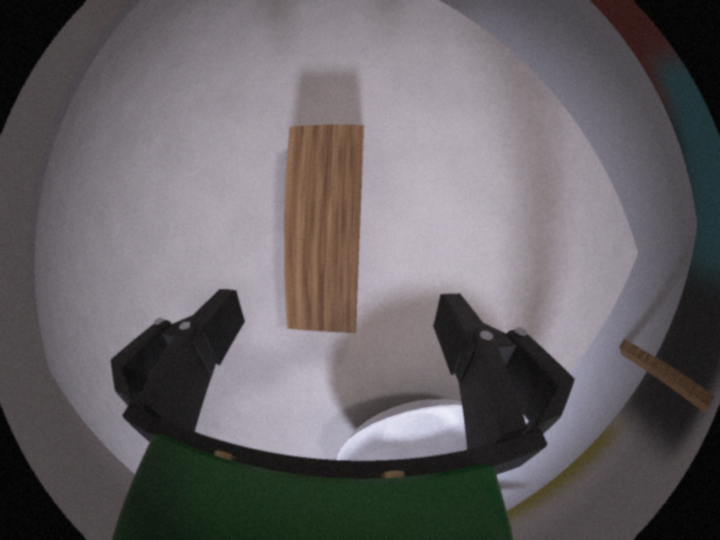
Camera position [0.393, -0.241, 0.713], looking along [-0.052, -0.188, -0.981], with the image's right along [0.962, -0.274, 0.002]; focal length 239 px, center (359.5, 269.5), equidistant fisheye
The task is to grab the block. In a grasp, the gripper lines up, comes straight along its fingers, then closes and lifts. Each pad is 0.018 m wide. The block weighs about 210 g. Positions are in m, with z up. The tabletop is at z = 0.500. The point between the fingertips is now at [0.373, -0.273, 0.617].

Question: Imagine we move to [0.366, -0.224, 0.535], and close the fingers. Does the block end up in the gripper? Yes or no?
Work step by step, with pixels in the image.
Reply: Open fingertips: [263, 214] and [378, 213]
Their height above the table: 0.035 m
Way in: clear.
The fingers overlap it by 0.006 m from their tips.
Width at the pads: 0.057 m
Once gripped, the pads press on it head-on.
Weight: about 210 g
Center of mass: [324, 228]
The pads can hold that.
Answer: Yes
